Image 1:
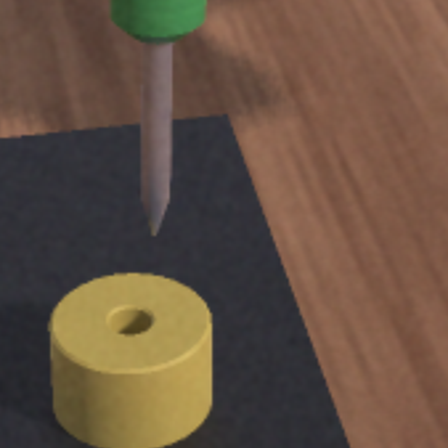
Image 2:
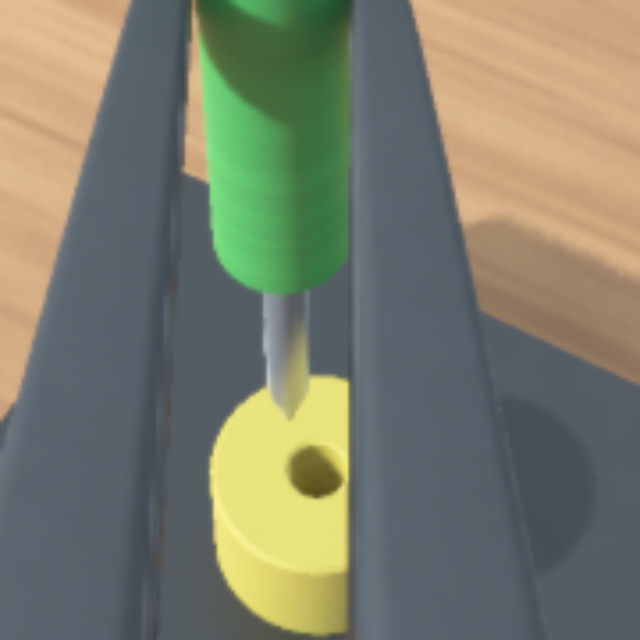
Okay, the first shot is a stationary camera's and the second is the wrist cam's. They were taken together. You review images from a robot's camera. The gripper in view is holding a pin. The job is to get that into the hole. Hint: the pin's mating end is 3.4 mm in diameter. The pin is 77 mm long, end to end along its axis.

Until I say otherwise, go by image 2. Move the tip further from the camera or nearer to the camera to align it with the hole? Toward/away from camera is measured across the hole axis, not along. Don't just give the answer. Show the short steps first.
Image 2: tip at x=289, y=417, hole at x=317, y=469
Image 1: tip at x=154, y=234, hole at x=130, y=319
Let g be the gap along the axis, d the offset away from image 2's camera, and s the offset to the right in image 2
s ≈ -2.3 mm
In image 2 it looks 4.1 mm out along the axis: 0.48 g + 0.87 d + 0.01 s = 4.1
In image 1 it looks 9.3 mm out along the axis: 0.8 g - 0.37 d + 0.48 s = 9.3
Solving: g = 12.1 mm, d = -1.9 mm
Final answer: Further
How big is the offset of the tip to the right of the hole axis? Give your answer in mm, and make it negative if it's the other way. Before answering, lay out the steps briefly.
Tip at x=289, y=417, hole at x=317, y=469
Gap along the axis ≈ 12.1 mm
Pushed straight in, it lands at x=291, y=490
Its miss has a component of 26.5 px to the left
Scale that way ≈ 11.45 px/mm
Offset = 26.5 / 11.45 = 2.3 mm
Final answer: -2.3
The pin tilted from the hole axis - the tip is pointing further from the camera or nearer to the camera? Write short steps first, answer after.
Tip at x=289, y=417
50 mm back along its center line: x=276, y=56
If it were straight, that would be at x=277, y=32
The difference has a component of 23.4 px nearer to the camera
At about 11.45 px/mm, that's 23.4 / 11.45 = 2.0 mm
Its back end leans asin(2.0 / 50) = 2° that way, so its tip points further from the camera
Final answer: Further
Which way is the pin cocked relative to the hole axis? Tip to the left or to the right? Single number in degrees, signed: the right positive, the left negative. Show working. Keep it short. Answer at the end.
Tip at x=289, y=417
50 mm back along its center line: x=276, y=56
If it were straight, that would be at x=277, y=32
The difference has a component of 1.3 px to the left
At about 14.69 px/mm, that's 1.3 / 14.69 = 0.1 mm
Its back end leans asin(0.1 / 50) = 0° that way
Final answer: 0
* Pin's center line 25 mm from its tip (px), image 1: x=157, y=40
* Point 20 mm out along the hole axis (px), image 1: x=126, y=174
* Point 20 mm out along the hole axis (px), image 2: x=315, y=344
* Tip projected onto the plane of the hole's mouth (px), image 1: x=156, y=321
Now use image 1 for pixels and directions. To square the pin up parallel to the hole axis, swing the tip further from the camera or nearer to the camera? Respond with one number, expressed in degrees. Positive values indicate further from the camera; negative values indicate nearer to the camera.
+1
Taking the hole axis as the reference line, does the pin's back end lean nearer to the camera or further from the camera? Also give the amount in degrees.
Further, 1 degree
